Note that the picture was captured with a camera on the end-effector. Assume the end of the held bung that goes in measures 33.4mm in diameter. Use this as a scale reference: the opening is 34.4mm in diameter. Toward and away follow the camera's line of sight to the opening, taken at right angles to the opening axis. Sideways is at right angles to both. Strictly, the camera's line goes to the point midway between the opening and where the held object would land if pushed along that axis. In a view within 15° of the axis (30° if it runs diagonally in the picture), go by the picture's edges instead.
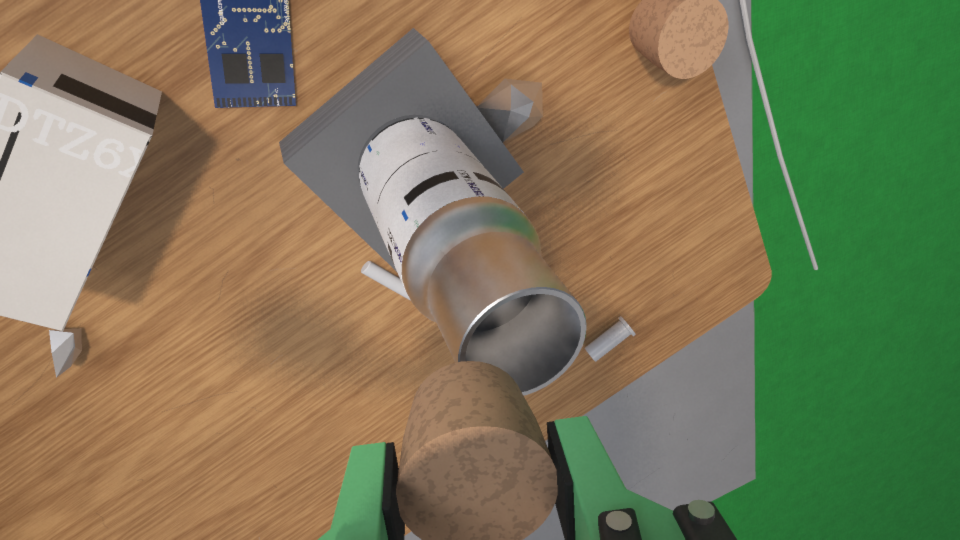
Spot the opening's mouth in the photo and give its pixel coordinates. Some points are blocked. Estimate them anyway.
(524, 346)

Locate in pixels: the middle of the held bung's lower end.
(467, 408)

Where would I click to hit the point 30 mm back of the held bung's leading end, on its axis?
(477, 491)

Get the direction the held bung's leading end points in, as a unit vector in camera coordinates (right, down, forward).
[-0.09, -0.40, 0.91]

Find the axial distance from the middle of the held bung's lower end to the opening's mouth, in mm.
10.7 mm

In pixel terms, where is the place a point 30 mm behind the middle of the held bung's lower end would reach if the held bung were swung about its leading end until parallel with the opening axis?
(509, 500)

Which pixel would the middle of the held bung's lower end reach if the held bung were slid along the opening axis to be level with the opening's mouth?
(455, 381)

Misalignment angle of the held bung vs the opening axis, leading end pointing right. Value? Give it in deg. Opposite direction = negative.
9

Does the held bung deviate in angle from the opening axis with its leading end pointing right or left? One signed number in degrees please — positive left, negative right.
-9

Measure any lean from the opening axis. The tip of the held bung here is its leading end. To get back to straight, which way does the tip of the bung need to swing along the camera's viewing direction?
Toward the camera

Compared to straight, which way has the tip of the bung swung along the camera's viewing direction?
Away from the camera

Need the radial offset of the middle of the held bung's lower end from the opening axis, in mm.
21.2 mm
